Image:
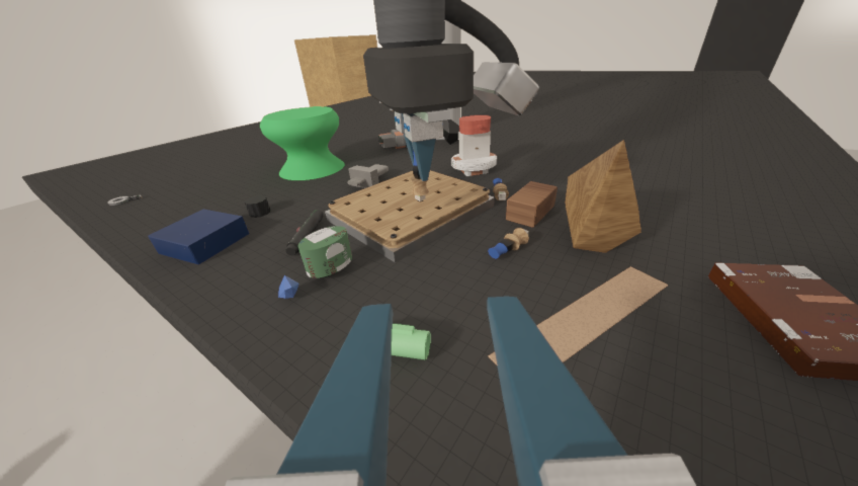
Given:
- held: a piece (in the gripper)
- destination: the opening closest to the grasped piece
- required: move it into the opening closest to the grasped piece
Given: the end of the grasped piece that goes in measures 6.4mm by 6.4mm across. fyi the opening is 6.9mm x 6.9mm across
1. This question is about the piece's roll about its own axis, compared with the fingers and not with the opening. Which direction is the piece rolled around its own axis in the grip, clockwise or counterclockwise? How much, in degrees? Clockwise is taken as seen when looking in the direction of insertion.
Unclear from this view: somewhere between 11 degrees clockwise and 52 degrees counterclockwise. I'd look again from closer, or from another side.
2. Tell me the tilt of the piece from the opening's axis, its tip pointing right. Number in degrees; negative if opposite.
-2
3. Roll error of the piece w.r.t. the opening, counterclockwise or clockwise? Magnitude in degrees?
Can't tell exactly from this view: probably between 45 degrees clockwise and 18 degrees counterclockwise. A closer look or another angle would help.
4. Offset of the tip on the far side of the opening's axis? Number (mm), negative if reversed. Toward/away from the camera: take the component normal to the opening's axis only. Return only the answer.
2
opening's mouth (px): (418, 217)
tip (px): (420, 199)
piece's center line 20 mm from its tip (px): (419, 177)
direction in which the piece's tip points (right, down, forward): [0.02, 0.82, 0.57]
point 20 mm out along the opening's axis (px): (417, 196)
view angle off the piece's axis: 63 degrees
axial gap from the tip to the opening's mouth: 16 mm
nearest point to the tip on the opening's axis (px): (417, 200)
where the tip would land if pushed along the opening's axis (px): (421, 216)
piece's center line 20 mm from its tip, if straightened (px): (418, 176)
